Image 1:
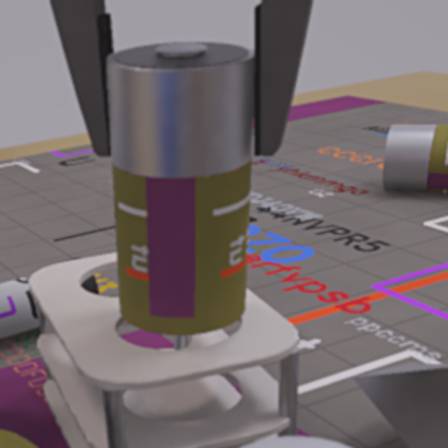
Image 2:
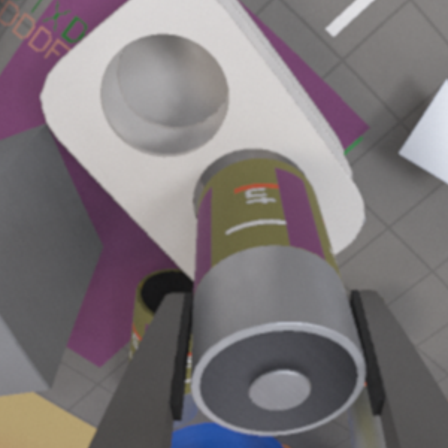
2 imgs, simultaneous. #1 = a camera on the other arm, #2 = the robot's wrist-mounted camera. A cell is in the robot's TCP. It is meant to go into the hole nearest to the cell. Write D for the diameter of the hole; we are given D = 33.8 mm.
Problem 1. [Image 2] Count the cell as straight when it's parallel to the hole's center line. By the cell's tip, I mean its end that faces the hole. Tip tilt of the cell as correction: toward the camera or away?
As correction, the tip should be tilted 2° away from the camera.
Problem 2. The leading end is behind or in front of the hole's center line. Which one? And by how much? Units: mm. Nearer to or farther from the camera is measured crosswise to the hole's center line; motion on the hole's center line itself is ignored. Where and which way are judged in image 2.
Behind, 0.1 mm
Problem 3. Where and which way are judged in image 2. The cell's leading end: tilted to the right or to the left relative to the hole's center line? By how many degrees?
Left, 3°
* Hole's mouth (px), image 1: [178, 322]
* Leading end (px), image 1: [182, 307]
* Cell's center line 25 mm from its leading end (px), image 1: [181, 214]
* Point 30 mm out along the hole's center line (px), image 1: [172, 209]
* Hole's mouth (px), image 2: [253, 203]
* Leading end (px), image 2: [257, 211]
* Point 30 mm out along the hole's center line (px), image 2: [254, 266]
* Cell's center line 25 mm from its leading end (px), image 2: [264, 268]
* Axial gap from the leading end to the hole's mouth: 4.3 mm
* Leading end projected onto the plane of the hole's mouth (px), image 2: [257, 203]
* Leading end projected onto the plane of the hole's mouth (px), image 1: [182, 323]
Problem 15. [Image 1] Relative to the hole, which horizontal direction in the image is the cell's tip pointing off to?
Left
